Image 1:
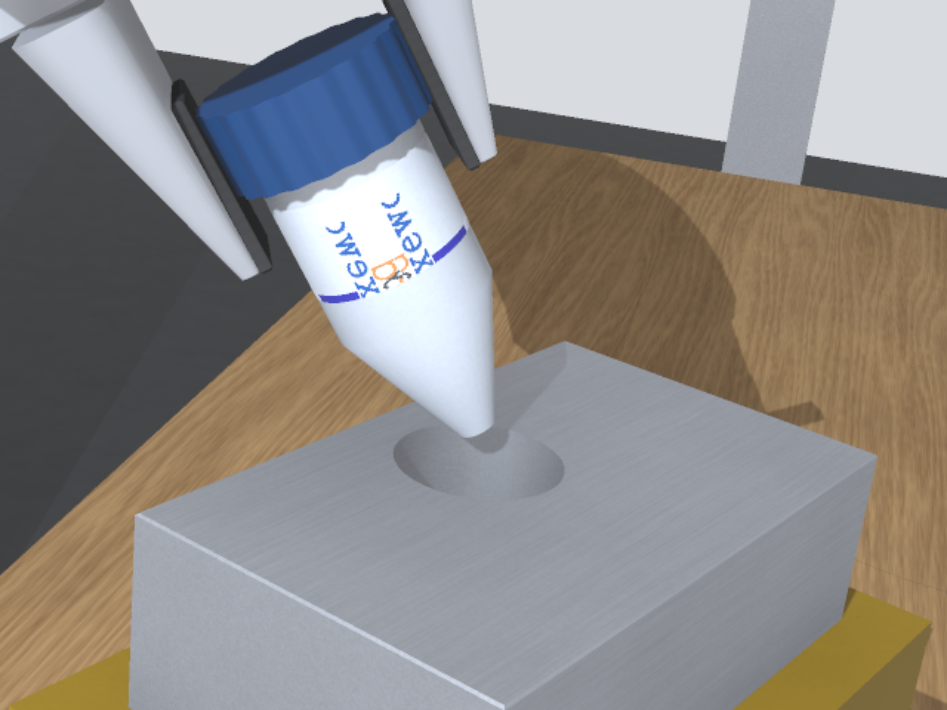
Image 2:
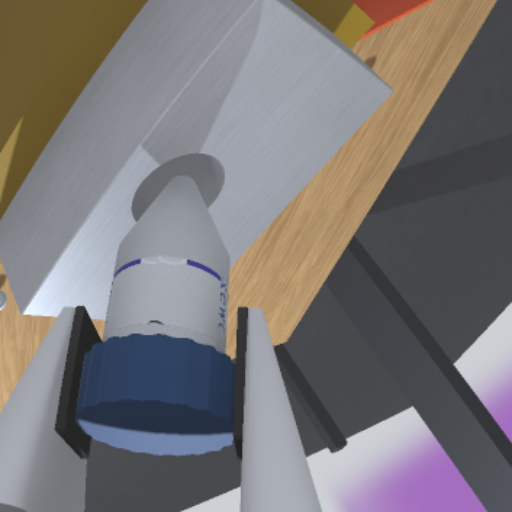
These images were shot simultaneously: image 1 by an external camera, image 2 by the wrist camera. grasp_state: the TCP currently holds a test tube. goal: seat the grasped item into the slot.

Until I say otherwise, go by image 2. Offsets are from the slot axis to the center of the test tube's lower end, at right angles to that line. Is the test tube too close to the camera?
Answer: Yes.

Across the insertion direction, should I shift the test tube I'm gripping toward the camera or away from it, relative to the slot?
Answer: I should shift it away from the camera.

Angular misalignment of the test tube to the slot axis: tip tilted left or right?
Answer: right

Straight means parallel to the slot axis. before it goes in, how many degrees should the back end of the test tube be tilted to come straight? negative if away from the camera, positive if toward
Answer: -11°

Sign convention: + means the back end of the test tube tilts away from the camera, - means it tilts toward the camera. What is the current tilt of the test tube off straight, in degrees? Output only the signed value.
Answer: -11
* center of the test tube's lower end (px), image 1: (477, 425)
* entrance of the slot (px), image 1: (479, 460)
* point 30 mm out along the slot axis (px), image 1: (500, 283)
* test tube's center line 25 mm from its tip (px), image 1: (411, 296)
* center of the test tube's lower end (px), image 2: (183, 184)
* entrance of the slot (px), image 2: (179, 193)
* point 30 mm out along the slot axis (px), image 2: (232, 276)
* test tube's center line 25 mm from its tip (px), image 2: (173, 264)
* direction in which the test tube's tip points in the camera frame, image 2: [0.00, -0.83, 0.55]
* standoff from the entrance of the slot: 3.0 mm
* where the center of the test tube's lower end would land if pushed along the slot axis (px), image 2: (178, 176)
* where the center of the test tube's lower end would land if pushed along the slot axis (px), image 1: (475, 442)

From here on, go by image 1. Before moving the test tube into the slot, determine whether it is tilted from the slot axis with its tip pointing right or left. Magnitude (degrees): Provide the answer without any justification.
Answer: 30° right

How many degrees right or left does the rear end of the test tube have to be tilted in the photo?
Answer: 30° right.
